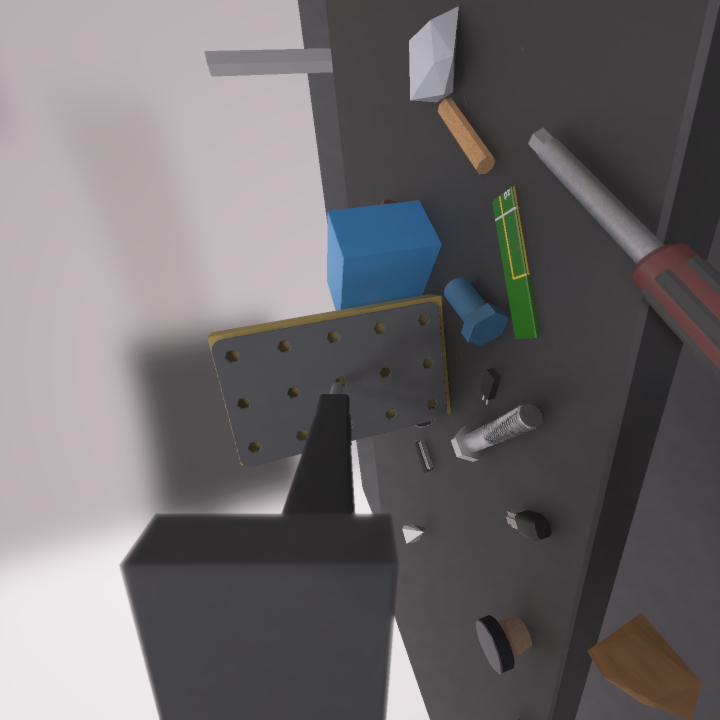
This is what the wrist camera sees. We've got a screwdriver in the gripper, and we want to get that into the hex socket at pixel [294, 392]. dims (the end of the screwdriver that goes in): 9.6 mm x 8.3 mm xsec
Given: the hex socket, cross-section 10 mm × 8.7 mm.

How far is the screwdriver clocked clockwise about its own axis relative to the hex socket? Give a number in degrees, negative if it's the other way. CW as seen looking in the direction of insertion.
8
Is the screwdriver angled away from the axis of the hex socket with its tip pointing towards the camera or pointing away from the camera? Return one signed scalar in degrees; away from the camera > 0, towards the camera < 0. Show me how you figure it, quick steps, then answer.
Tip at (337, 387)
20 mm back along its center line: (336, 392)
If it were straight, that would be at (342, 394)
The difference has a component of 4.4 px towards the camera
At about 1.22 px/mm, that's 4.4 / 1.22 = 3.6 mm
Its tail end leans asin(3.6 / 20) = 10° that way, so its tip points away from the camera
Final answer: 10
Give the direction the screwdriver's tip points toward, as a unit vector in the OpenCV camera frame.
[-0.04, -0.12, 0.99]
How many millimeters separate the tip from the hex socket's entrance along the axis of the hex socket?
Unclear at this size: probably 4 to 35 mm. A closer look would help.
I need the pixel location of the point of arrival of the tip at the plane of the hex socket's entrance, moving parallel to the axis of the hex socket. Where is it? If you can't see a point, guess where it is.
(334, 382)
